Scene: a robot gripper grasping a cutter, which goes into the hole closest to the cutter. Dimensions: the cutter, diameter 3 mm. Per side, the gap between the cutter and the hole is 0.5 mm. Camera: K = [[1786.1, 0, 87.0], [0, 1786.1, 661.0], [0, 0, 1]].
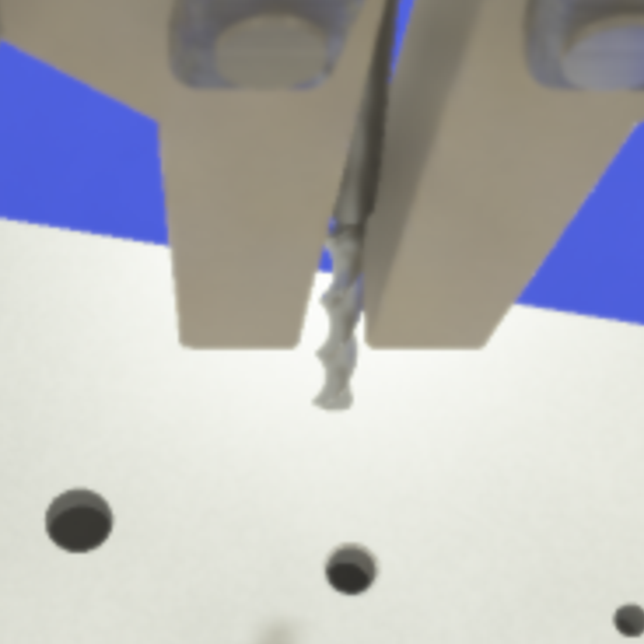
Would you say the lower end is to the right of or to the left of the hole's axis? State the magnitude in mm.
left, 4.9 mm
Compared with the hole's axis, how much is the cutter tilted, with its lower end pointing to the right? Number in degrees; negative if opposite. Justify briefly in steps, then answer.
Lower end at (331, 402)
30 mm back along its center line: (352, 174)
If it were straight, that would be at (381, 191)
The difference has a component of 32.0 px to the left
At about 17.77 px/mm, that's 32.0 / 17.77 = 1.8 mm
Its upper end leans asin(1.8 / 30) = 3° that way, so its lower end points to the right
Answer: +3
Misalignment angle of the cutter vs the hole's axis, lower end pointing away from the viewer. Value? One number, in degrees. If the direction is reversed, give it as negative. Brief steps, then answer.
If it were straight, the cutter would be seen about 24° from end-on
It's seen about 25° from end-on
Its upper end leans 25 - 24 = 1° away from the viewer, so its lower end points toward the viewer
Answer: -1
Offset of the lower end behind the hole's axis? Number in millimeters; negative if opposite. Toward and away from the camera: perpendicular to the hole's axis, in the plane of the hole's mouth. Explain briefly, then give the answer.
Lower end at (331, 402), hole at (351, 569)
Gap along the axis ≈ 18.1 mm
Pushed straight in, it lands at (311, 490)
Its miss has a component of 66.6 px away from the viewer
Scale that way ≈ 11.56 px/mm
Offset = 66.6 / 11.56 = 5.8 mm
Answer: +5.8
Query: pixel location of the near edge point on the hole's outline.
(344, 592)
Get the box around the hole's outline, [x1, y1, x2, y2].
[326, 546, 376, 593]
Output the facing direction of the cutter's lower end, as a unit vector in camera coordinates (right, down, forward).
[0.09, 0.29, 0.95]
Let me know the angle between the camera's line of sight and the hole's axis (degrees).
19°
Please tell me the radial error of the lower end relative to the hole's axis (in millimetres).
7.5 mm
